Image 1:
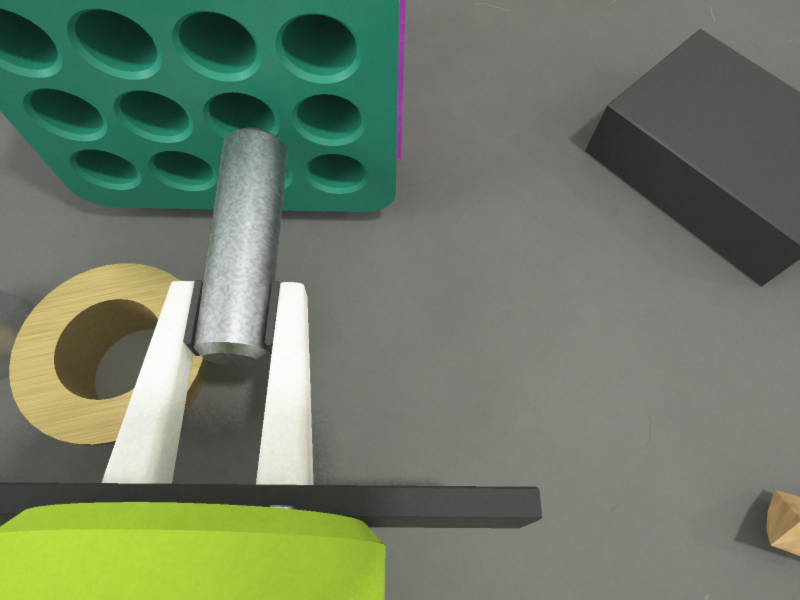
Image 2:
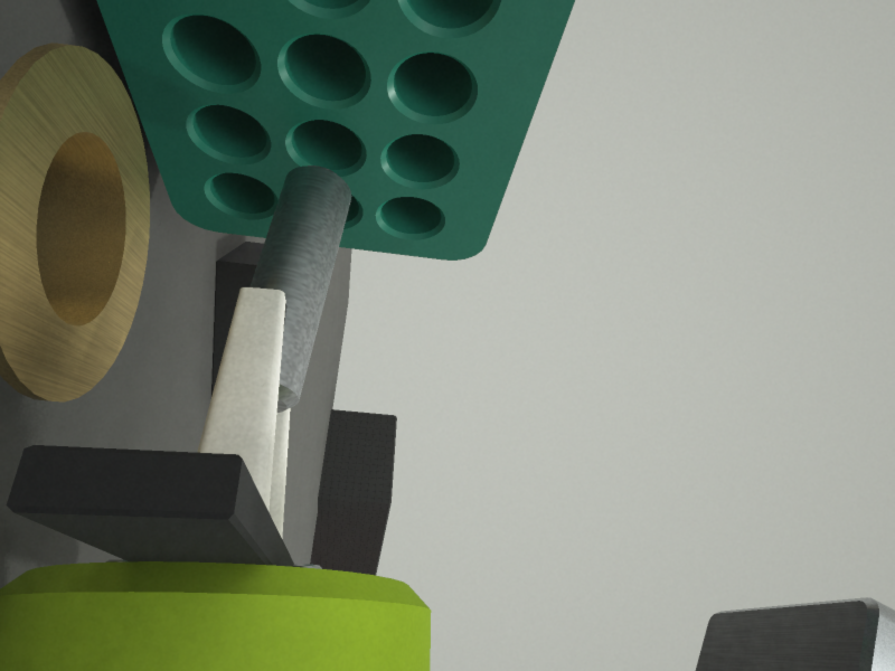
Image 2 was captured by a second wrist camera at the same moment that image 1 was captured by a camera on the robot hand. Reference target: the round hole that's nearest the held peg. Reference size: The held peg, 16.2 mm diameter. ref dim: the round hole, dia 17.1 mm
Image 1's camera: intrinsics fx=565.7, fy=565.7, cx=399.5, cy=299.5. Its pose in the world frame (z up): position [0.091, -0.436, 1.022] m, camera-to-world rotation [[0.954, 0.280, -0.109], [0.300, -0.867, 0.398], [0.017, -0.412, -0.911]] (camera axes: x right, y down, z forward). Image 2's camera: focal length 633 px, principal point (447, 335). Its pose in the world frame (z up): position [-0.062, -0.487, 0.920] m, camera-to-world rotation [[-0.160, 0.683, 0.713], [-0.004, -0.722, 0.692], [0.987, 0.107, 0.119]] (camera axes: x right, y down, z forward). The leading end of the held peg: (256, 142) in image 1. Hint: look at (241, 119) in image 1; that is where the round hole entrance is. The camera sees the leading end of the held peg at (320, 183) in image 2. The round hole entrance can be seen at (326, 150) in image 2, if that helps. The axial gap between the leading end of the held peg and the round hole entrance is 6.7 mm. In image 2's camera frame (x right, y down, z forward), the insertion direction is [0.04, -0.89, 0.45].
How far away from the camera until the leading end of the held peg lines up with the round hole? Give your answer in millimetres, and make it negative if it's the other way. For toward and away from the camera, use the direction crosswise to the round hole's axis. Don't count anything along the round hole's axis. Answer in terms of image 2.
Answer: -5
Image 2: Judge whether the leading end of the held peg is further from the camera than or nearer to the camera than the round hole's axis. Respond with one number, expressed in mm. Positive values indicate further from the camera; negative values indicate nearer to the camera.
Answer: 5
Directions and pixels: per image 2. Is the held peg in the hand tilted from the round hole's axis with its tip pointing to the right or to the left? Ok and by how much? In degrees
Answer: 5° right
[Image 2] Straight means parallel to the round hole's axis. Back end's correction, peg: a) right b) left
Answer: a
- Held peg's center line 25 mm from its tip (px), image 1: (246, 228)
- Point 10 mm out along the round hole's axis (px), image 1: (236, 150)
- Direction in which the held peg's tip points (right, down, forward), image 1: [0.02, -0.94, 0.33]
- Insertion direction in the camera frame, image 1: [0.01, -0.91, 0.41]
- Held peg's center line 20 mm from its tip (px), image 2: (301, 249)
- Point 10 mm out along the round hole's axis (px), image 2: (320, 182)
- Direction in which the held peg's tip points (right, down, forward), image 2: [0.13, -0.87, 0.47]
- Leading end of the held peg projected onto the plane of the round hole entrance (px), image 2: (323, 162)
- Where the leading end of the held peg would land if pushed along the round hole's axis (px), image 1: (259, 122)
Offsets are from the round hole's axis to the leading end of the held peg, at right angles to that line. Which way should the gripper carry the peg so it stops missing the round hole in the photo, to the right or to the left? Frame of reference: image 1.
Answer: It should carry it to the left.
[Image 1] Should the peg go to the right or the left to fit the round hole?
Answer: It should go to the left.
